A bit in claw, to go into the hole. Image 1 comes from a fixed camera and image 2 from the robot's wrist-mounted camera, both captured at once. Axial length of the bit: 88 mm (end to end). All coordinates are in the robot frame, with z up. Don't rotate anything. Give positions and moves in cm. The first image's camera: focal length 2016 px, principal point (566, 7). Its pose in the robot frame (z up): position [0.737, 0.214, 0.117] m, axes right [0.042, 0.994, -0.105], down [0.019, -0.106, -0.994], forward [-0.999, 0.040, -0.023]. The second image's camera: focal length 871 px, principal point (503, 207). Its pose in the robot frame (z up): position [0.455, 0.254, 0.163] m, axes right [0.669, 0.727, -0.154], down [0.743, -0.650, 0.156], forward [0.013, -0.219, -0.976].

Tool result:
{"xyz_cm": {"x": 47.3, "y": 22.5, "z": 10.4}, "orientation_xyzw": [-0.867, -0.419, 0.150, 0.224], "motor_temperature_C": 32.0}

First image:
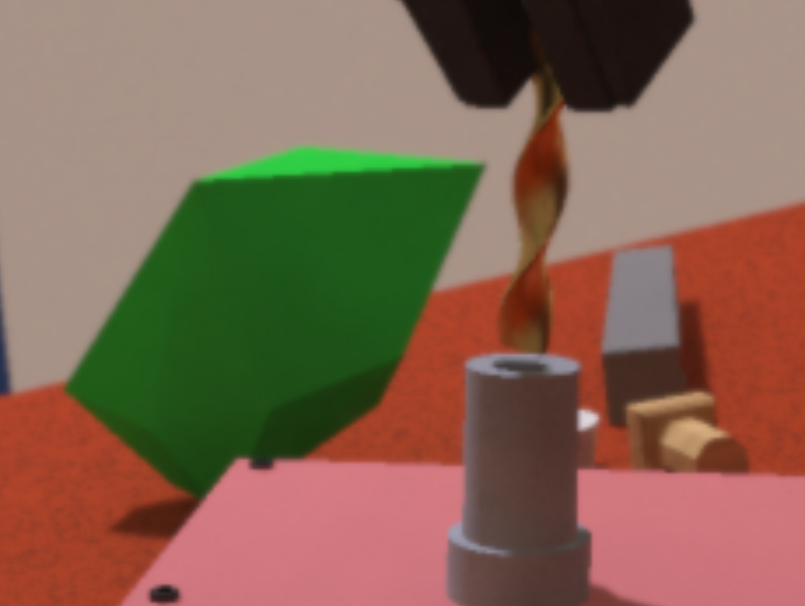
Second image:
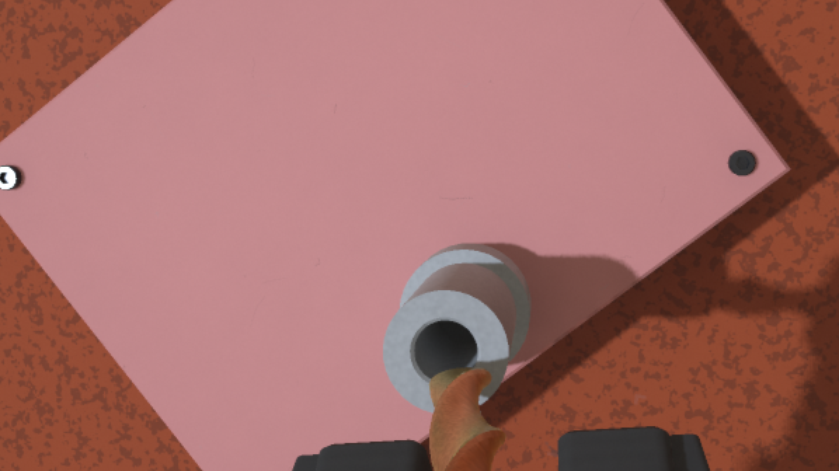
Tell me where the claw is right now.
{"x": 47.3, "y": 22.5, "z": 10.4}

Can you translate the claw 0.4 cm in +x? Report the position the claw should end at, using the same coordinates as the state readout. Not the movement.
{"x": 47.7, "y": 22.5, "z": 10.4}
